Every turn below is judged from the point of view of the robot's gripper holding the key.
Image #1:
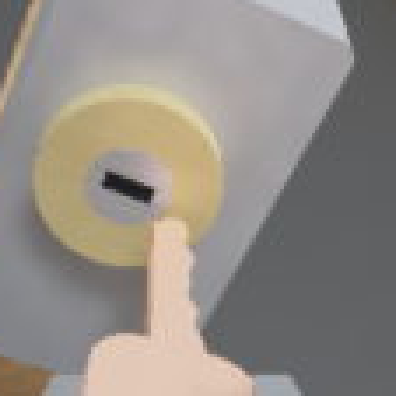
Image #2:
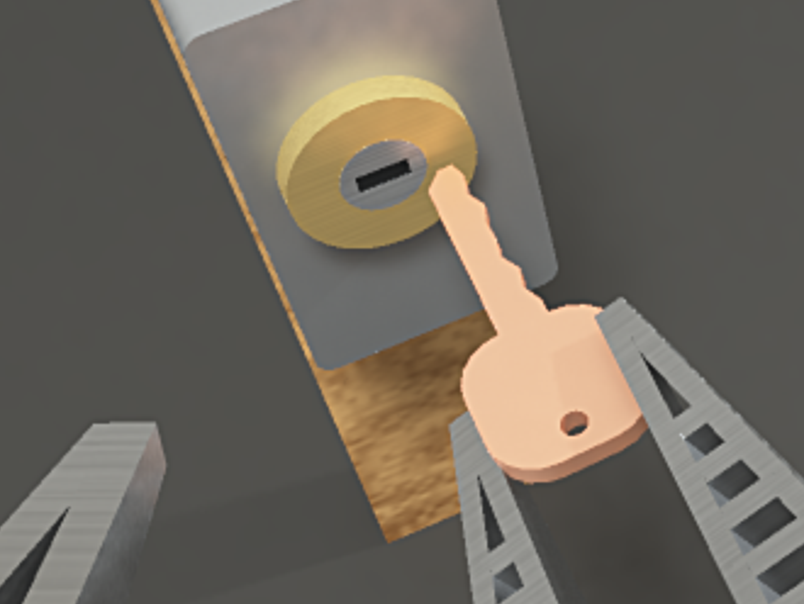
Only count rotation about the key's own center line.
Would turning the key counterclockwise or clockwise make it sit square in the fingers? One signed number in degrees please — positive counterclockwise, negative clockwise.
19.0
